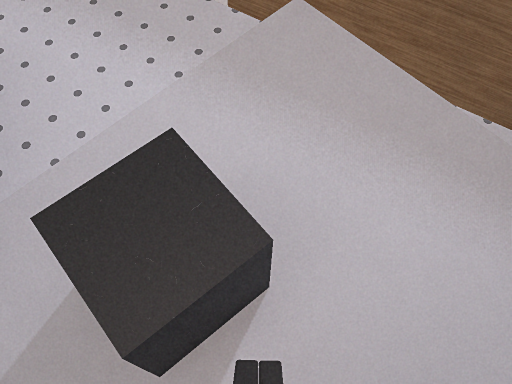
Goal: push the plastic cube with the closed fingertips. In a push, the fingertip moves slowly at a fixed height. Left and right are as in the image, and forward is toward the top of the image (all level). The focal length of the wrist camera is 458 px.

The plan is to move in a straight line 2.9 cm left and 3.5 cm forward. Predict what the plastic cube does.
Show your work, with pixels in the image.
The push goes from [258, 378] to [187, 285].
In the image, it goes mostly up.
The center of mass is at [165, 257].
The push's line passes through the center of mass.
Pushing up, through the center of mass, slides it with almost no turn.
Answer: It slides along with almost no turn.

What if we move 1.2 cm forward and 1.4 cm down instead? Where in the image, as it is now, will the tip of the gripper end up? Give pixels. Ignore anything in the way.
[258, 351]

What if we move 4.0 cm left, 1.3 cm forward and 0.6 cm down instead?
[157, 346]
